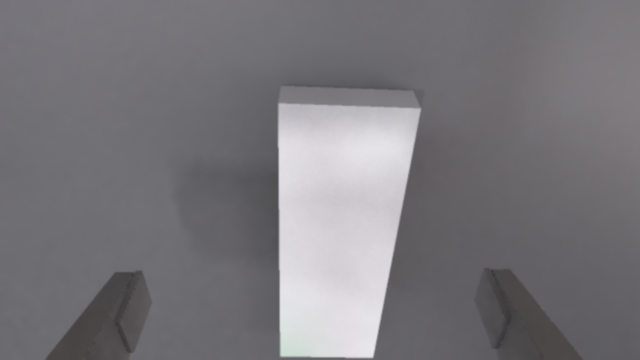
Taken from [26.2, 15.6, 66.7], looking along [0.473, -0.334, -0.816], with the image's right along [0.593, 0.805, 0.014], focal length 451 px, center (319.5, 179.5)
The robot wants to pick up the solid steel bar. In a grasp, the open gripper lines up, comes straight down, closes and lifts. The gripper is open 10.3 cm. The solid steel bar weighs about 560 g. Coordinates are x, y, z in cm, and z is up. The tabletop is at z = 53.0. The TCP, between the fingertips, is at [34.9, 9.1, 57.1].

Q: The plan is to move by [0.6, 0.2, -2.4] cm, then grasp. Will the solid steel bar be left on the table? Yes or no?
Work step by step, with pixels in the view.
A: Open fingertips: [183, 240] and [470, 239]
Their height above the table: 1.7 cm
Way in: clear.
Between the pads: nothing. They close 0.4 cm short of it.
Answer: Yes

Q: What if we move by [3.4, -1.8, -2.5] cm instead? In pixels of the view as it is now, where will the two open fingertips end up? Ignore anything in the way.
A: [200, 302] and [454, 300]
